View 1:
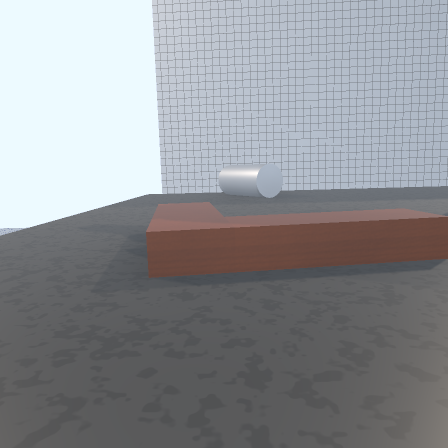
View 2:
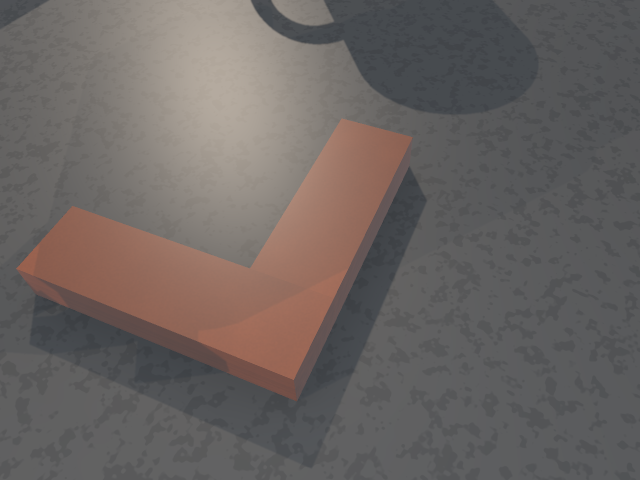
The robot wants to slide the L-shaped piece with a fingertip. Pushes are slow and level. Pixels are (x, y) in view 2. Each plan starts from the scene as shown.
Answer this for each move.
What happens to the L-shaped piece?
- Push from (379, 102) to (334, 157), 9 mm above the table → It slides along with almost no turn.
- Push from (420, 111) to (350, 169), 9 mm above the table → It slides along with almost no turn.
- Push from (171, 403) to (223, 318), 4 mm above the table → It slides along with almost no turn.
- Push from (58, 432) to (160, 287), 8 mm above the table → It slides, and turns clockwise by about 10° (seen from above).
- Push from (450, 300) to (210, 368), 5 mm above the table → It slides, and turns clockwise by about 25° (seen from above).
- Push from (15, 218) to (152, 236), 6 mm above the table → It slides along with almost no turn.
